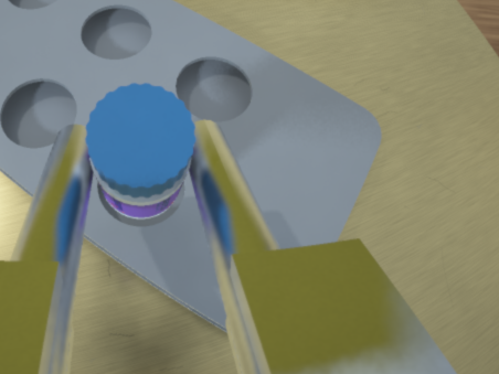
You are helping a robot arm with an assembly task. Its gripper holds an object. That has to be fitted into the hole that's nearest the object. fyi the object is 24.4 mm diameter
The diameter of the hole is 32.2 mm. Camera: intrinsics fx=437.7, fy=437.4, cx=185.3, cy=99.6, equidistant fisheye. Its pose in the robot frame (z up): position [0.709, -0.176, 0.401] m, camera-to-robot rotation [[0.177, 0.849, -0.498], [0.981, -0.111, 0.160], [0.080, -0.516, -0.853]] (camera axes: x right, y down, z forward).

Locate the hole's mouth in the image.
(141, 184)

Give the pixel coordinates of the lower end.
(140, 180)

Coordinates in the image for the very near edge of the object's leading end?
(142, 213)

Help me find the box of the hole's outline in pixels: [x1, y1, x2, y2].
[97, 144, 185, 226]

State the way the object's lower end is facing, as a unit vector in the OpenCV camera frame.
[-0.10, 0.39, 0.92]

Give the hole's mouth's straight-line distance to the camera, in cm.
16.1 cm

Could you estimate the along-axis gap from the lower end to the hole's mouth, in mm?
24

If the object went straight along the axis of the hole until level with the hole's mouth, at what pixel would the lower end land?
(141, 204)

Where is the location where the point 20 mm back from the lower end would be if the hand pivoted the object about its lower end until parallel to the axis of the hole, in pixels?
(140, 154)

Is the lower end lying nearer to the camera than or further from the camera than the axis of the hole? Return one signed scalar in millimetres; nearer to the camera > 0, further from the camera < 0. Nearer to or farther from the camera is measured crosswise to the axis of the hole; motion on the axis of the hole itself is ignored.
8

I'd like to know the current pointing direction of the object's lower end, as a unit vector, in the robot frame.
[-0.14, 0.01, -0.99]

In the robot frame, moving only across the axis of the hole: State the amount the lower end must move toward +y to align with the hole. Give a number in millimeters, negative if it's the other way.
1

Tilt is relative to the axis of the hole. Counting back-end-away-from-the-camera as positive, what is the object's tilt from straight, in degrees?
-8 degrees

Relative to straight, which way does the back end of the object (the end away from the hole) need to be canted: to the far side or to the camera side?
Far side
